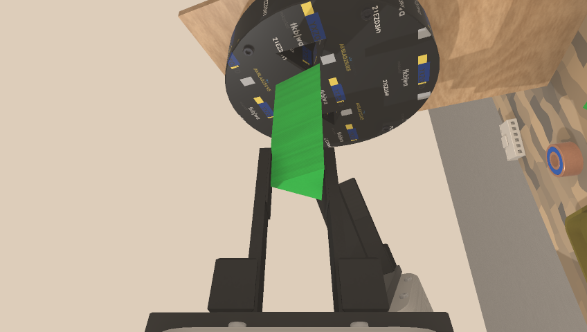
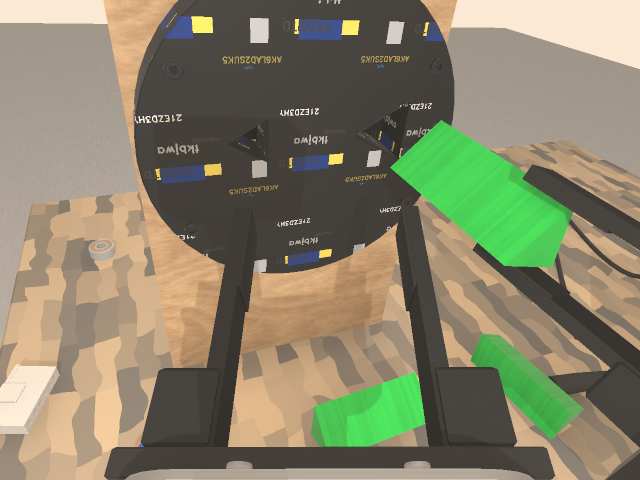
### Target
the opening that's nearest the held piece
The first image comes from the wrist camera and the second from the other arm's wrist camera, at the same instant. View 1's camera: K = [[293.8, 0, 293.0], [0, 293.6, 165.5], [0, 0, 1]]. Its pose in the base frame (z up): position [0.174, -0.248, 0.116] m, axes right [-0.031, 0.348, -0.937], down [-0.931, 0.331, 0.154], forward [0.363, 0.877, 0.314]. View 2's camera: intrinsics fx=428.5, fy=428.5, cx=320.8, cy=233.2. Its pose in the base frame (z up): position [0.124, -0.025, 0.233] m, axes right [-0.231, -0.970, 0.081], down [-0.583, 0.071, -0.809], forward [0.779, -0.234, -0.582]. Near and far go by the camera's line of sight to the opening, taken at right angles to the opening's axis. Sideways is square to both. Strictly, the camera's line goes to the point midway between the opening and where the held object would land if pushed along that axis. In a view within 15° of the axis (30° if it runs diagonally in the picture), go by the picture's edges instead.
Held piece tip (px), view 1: (304, 84)
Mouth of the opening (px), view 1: (305, 57)
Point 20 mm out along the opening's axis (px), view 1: (306, 81)
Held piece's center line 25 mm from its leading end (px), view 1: (304, 117)
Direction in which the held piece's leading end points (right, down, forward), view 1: [0.02, -0.83, 0.55]
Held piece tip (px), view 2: (422, 155)
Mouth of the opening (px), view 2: (389, 133)
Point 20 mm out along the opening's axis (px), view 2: (410, 151)
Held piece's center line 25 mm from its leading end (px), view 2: (460, 184)
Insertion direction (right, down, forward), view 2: [-0.34, -0.57, 0.75]
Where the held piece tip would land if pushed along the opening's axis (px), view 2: (395, 132)
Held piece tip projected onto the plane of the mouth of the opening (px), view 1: (304, 53)

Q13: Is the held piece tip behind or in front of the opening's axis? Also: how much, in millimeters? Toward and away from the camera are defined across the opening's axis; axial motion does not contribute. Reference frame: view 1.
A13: 3 mm in front

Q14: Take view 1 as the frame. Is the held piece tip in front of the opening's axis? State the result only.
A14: Yes

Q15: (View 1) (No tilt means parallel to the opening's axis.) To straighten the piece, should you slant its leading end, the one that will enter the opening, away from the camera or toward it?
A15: toward

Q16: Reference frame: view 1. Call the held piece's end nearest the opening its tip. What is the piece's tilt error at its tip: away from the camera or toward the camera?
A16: The tip is off by 6° away from the camera.

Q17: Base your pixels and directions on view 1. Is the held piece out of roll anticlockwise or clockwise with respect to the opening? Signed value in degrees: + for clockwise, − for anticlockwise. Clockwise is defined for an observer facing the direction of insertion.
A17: -12

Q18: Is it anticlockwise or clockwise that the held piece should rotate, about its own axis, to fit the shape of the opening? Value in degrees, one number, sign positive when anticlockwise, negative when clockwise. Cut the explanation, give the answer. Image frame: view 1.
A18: -12

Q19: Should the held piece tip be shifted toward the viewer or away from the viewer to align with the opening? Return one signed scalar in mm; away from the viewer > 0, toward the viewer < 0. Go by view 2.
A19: -3

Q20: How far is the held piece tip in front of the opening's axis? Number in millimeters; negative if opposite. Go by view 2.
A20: -3

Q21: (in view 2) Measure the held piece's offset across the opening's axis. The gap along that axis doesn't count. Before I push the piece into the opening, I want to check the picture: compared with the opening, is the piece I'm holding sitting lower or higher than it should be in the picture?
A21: higher
